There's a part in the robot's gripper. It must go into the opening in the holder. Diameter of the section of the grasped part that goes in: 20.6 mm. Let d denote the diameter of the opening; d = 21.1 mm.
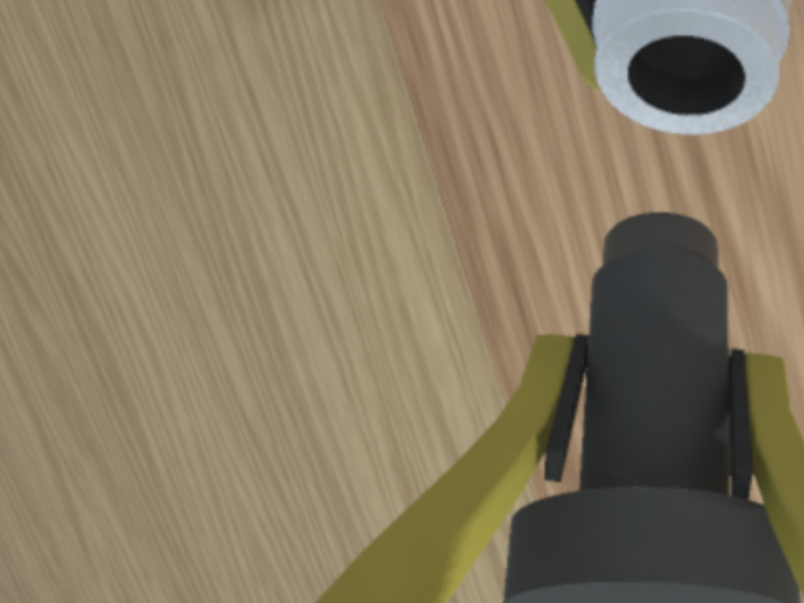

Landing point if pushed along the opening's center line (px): [671, 132]
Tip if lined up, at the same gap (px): [675, 193]
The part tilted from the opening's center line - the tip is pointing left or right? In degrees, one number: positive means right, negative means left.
-3.5
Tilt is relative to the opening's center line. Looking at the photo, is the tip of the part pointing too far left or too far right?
It's pointing too far left.
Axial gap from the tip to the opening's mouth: 24.9 mm
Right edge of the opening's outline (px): [745, 82]
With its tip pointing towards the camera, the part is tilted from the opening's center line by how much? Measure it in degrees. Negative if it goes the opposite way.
-0.1
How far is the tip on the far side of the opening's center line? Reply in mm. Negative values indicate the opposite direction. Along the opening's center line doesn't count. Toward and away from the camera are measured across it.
15.7
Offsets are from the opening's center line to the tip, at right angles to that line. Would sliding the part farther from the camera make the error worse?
Yes
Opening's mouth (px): [686, 77]
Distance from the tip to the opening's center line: 15.8 mm
